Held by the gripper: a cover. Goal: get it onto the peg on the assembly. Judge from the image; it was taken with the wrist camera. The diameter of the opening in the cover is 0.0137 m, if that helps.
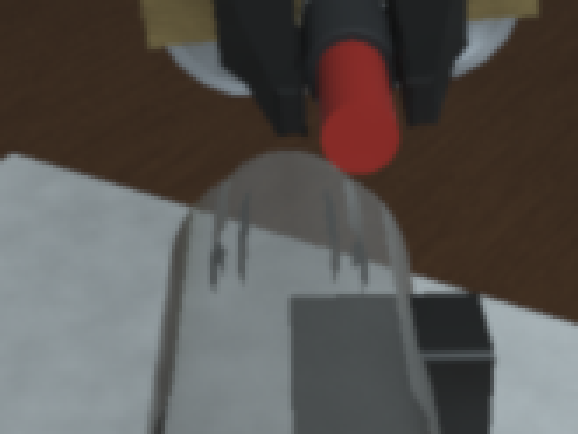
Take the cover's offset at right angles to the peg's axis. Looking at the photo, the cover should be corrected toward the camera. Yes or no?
No

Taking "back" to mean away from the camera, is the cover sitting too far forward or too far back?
too far forward

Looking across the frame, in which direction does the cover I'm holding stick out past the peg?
To the left.

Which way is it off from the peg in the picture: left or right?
Left
